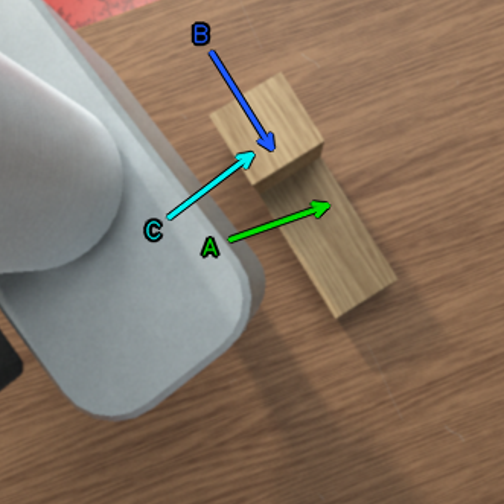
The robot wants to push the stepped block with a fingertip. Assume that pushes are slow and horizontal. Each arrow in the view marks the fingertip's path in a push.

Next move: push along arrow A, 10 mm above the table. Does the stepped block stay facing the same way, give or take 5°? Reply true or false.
false
